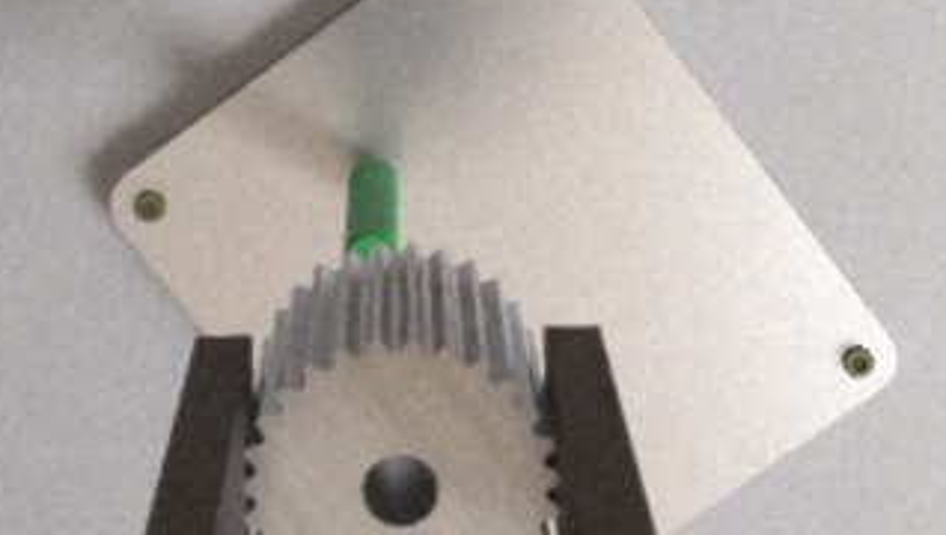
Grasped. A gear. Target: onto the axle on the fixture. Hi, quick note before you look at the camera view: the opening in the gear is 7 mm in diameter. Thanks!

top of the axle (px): [370, 259]
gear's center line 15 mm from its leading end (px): [400, 448]
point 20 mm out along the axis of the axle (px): [368, 332]
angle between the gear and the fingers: 0 degrees
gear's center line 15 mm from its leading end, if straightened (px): [400, 448]
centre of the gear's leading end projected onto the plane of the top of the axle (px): [399, 262]
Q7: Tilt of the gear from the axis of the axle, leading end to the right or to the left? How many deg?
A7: 0 degrees
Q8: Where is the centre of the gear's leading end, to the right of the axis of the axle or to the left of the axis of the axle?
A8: right
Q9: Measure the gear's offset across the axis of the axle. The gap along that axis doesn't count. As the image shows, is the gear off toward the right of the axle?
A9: Yes
